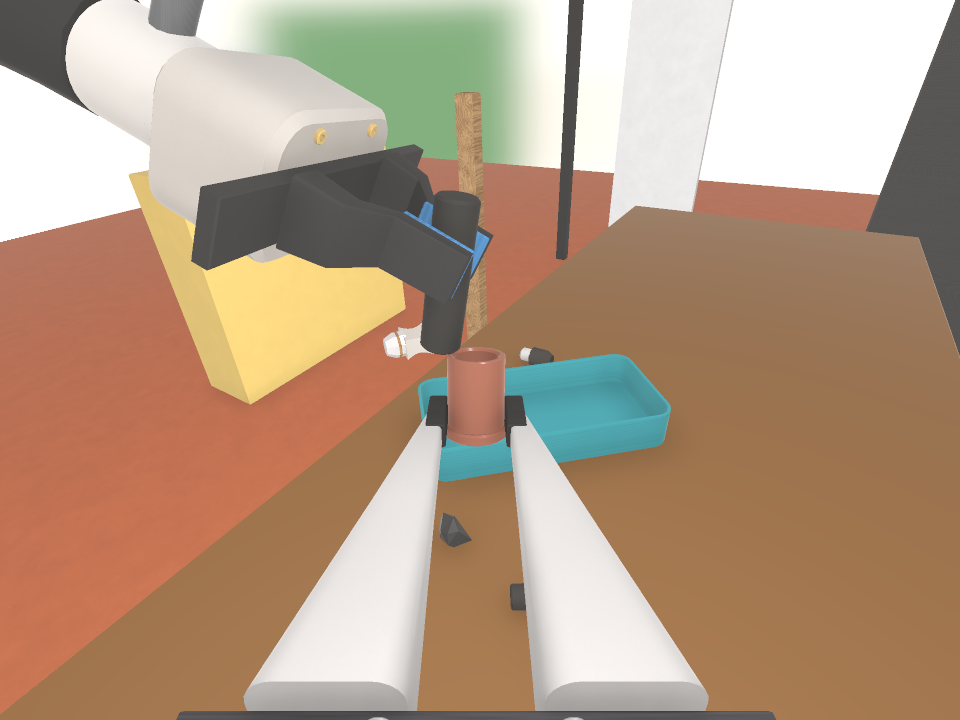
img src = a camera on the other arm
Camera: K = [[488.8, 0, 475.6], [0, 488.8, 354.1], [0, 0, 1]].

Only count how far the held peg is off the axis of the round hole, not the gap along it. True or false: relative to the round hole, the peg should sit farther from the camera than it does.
False
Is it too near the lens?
No
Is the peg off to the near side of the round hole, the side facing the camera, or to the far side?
far
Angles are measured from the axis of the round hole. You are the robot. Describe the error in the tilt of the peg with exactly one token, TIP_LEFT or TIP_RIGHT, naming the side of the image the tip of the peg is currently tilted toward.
TIP_LEFT
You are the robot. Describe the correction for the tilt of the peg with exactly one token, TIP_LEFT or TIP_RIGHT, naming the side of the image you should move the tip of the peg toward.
TIP_RIGHT
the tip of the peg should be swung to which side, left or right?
right
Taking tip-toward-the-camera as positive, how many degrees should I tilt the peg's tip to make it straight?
14 degrees
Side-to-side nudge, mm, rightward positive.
14.2 mm
